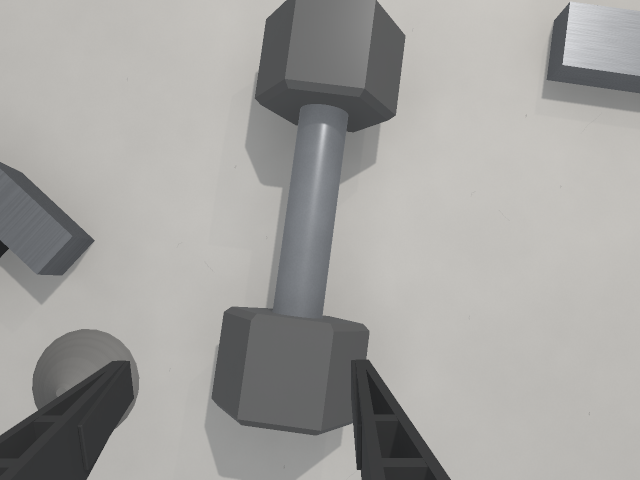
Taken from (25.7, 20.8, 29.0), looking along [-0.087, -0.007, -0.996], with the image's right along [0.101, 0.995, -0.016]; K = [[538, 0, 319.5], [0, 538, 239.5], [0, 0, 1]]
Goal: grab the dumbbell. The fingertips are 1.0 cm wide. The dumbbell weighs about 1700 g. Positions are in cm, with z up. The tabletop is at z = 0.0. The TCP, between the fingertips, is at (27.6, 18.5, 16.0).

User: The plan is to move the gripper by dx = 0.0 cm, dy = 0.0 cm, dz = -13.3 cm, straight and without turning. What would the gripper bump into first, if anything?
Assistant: The dumbbell

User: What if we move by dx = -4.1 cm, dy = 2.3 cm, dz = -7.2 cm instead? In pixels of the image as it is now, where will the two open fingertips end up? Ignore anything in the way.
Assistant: (253, 231) and (391, 230)

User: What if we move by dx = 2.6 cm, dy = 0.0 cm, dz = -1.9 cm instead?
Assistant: (164, 464) and (358, 464)

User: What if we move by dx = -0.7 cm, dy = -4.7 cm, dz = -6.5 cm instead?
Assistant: (68, 342) and (211, 341)
